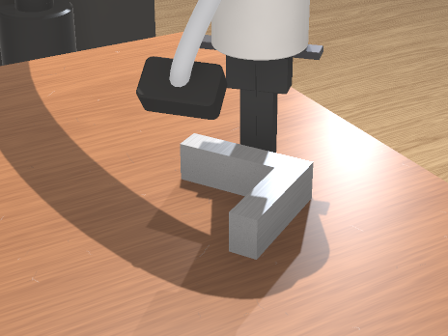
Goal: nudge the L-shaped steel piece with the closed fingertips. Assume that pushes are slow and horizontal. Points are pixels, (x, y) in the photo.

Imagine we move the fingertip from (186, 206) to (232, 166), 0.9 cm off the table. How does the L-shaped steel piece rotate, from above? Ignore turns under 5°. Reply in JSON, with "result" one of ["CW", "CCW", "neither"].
{"result": "CW"}
